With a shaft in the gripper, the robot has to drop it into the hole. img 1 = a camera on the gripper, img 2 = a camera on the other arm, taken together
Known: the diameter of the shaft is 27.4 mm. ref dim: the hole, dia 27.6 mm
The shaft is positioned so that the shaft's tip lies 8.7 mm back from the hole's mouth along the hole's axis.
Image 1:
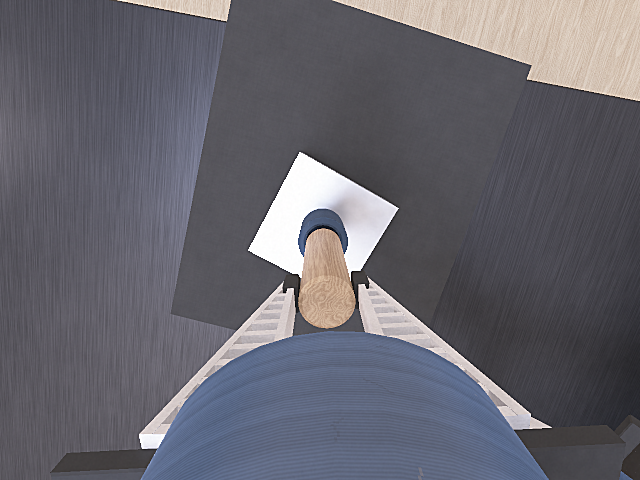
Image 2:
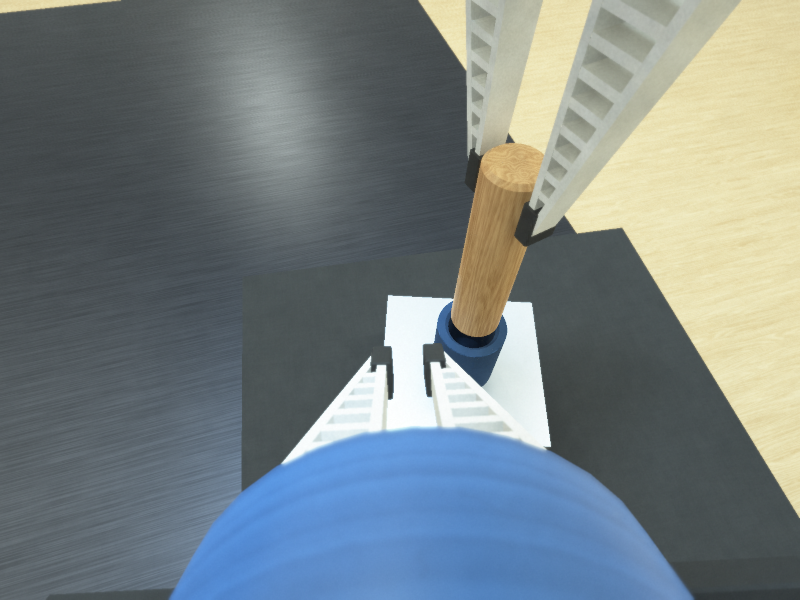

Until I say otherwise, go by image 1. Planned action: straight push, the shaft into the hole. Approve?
Yes. It's lined up and straight, so slide it straight in.
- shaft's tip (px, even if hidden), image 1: [323, 245]
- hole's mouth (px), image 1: [323, 242]
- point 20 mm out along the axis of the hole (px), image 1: [323, 249]
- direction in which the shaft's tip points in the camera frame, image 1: [-0.01, -0.24, 0.97]
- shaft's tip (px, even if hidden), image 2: [474, 317]
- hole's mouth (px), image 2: [472, 325]
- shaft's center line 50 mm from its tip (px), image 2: [490, 261]
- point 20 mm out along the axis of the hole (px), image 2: [477, 306]
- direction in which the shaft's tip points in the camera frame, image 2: [-0.02, 0.57, 0.82]
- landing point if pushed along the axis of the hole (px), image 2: [472, 325]
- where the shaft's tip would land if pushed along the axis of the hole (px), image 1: [323, 242]
